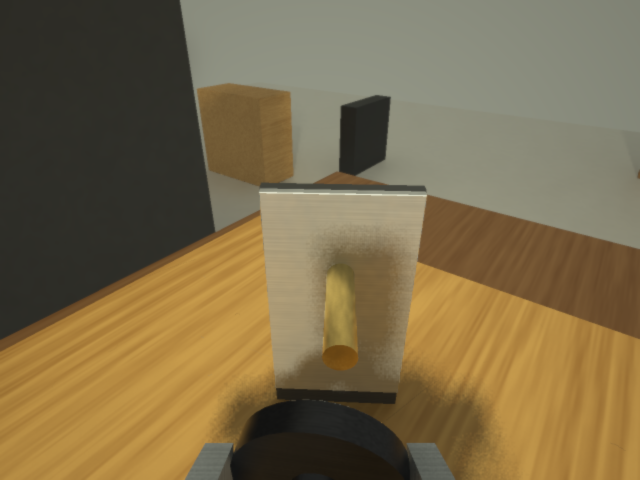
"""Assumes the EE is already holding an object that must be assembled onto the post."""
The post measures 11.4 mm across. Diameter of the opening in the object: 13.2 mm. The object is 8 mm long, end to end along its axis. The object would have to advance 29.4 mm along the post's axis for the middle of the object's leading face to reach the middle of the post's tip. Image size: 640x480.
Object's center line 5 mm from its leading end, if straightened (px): [321, 475]
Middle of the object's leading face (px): [322, 455]
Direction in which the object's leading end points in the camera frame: [0.15, -0.51, 0.85]
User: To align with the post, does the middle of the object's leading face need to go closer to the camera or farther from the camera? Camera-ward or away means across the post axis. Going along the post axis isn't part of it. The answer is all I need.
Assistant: Closer
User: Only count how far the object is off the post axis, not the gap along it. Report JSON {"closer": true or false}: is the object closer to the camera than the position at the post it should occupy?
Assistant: {"closer": false}
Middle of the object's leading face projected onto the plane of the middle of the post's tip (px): [326, 365]
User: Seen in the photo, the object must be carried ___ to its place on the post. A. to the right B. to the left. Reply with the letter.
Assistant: A
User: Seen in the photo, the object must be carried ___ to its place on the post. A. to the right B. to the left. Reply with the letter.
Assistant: A
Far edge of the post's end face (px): [339, 370]
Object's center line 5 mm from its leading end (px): [319, 474]
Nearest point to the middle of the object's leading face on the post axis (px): [339, 447]
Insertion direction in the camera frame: [0.05, -0.50, 0.86]
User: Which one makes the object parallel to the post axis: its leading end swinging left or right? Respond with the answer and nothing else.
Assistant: Left
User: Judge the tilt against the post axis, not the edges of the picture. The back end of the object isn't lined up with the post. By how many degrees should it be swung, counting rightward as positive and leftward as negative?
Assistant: +6°
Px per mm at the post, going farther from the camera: 2.3
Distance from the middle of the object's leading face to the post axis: 5.6 mm
